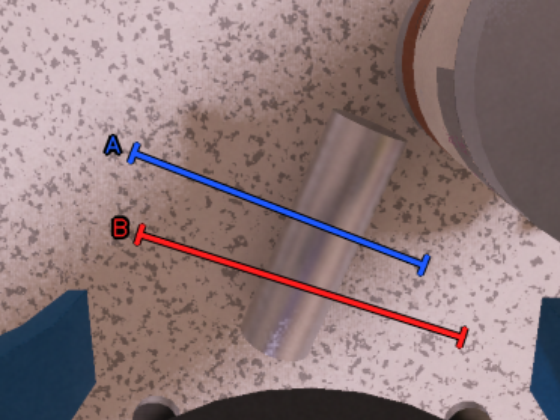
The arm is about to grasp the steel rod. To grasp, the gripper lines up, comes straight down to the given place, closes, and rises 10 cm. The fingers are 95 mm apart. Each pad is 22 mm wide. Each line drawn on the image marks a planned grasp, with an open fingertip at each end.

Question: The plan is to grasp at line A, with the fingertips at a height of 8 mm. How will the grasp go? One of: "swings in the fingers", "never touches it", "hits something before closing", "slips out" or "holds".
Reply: holds
